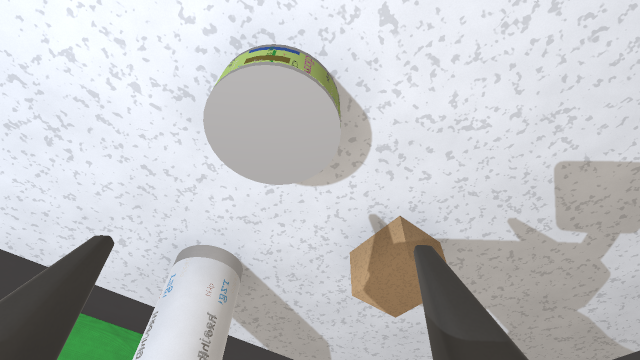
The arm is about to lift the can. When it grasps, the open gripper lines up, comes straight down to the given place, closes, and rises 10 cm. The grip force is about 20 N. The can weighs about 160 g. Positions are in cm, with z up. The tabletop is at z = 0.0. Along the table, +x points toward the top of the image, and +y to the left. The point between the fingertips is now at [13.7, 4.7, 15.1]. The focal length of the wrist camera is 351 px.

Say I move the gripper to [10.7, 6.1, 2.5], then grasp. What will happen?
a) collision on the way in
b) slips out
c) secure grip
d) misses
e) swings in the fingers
c

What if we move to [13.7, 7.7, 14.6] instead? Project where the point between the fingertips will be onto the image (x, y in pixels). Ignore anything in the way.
[172, 230]

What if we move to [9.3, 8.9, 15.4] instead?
[163, 323]
